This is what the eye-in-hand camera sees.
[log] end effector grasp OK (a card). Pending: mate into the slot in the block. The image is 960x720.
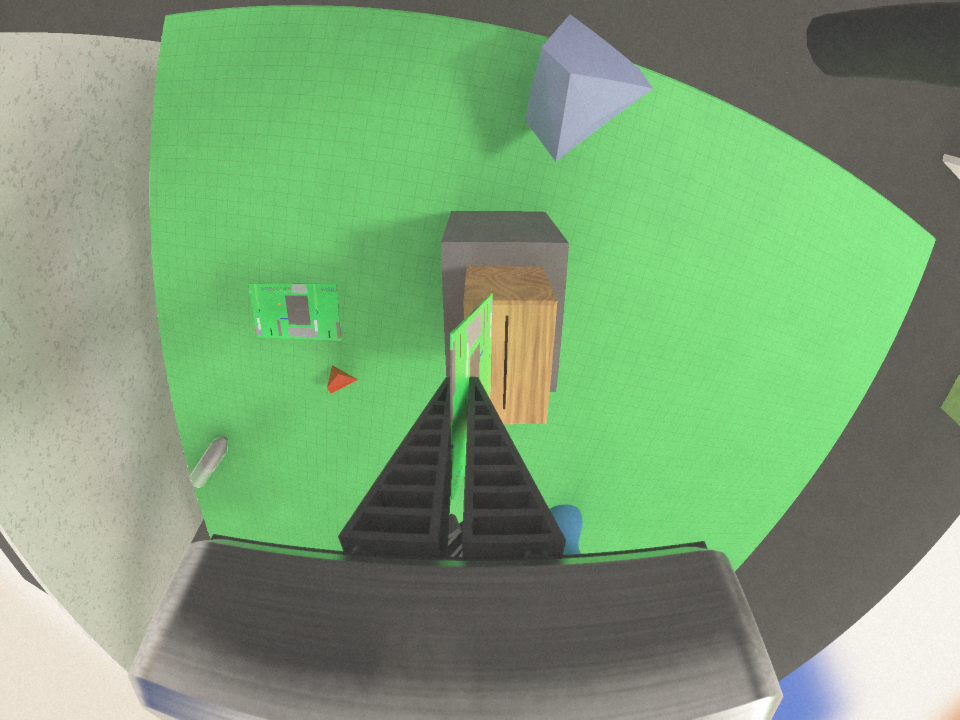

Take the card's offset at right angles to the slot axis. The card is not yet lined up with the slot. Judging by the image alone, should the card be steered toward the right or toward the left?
Toward the right

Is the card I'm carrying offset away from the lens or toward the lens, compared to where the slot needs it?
It's offset toward the lens.

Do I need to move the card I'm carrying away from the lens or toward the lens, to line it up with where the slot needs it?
I need to move it away from the lens.

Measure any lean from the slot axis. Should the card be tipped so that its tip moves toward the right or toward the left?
Its tip should move toward the left.

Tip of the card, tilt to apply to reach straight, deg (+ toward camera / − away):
14°
